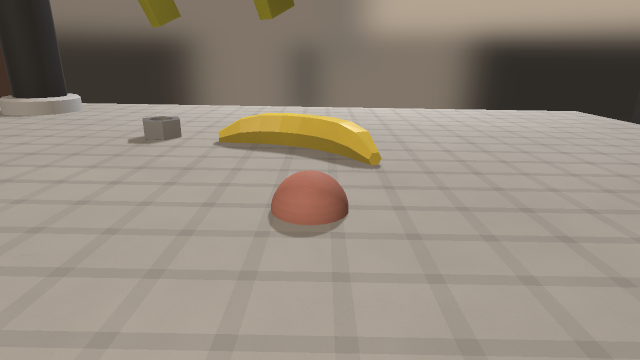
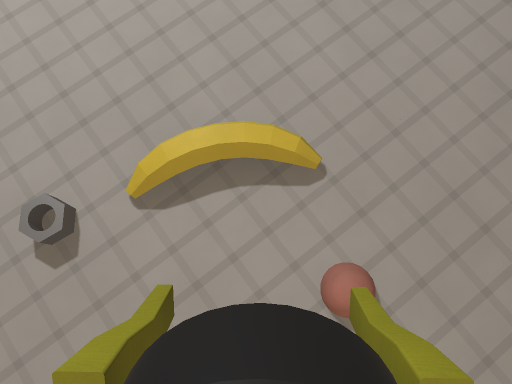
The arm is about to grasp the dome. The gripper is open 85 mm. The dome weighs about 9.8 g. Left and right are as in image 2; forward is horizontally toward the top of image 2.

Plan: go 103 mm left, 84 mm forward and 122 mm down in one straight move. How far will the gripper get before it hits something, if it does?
About 133 mm
